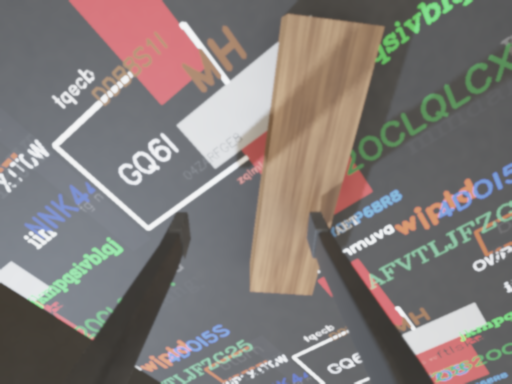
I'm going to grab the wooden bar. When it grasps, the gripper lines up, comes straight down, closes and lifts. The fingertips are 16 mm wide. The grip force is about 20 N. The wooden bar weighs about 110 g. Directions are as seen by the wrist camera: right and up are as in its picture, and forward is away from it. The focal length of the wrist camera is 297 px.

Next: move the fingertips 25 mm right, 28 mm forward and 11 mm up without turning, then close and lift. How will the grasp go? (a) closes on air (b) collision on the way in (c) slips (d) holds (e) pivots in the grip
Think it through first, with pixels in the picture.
Open fingertips: (238, 204) and (338, 204)
Their height above the table: 3 mm
Way in: clear.
The fingers overlap it by 23 mm from their tips.
Width at the pads: 43 mm
Once gripped, the pads press on it about 5° from head-on.
Weight: about 110 g
Center of mass: (299, 177), 24 mm horizontally from the middle of where it's gripped
The pads can hold that.
Answer: d
